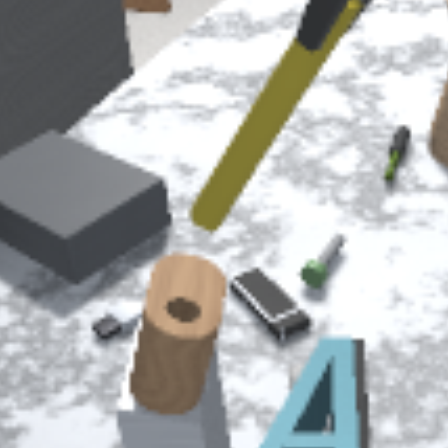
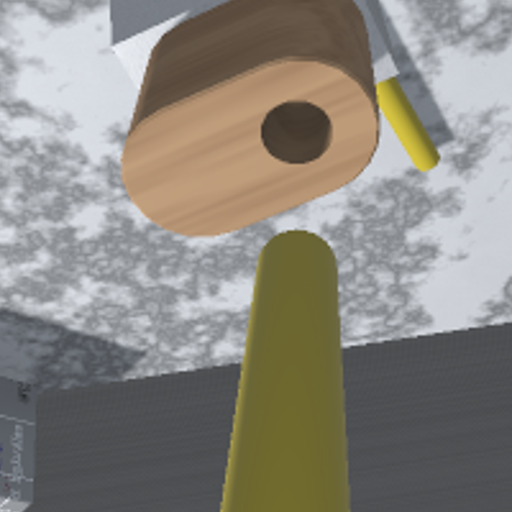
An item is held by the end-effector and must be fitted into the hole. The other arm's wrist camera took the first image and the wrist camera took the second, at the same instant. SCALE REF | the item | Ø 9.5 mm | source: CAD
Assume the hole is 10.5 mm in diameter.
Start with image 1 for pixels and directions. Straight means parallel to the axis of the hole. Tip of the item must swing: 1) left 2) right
2
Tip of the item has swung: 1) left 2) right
1
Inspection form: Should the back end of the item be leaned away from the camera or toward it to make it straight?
The back end should be leaned 5.0° away from the camera.
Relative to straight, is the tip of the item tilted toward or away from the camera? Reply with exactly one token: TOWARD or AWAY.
AWAY
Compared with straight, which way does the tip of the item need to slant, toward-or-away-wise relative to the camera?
Toward the camera
